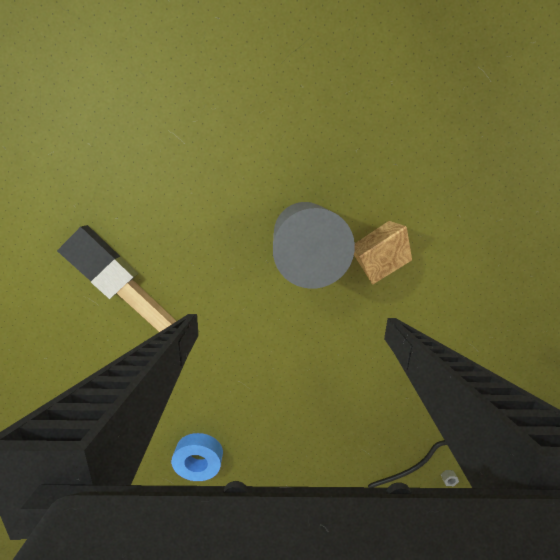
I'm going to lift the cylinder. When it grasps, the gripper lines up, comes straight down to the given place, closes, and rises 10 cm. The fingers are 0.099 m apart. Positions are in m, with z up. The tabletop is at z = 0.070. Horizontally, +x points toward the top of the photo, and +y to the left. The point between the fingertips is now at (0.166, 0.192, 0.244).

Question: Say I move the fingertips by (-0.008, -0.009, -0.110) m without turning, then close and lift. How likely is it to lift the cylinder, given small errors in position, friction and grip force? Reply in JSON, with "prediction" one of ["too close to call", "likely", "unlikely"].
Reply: {"prediction": "unlikely"}

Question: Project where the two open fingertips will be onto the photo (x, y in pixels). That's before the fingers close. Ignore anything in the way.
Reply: (241, 275) and (350, 278)

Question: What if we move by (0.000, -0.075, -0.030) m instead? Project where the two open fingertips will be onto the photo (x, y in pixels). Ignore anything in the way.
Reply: (329, 301) and (485, 305)

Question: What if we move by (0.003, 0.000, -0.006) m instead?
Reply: (200, 314) and (382, 318)
